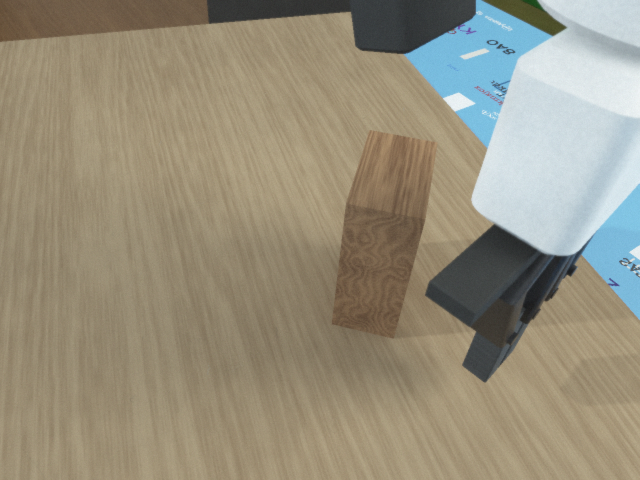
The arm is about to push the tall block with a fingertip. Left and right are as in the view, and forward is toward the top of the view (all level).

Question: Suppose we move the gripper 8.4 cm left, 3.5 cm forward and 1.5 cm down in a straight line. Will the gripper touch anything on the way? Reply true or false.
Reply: true
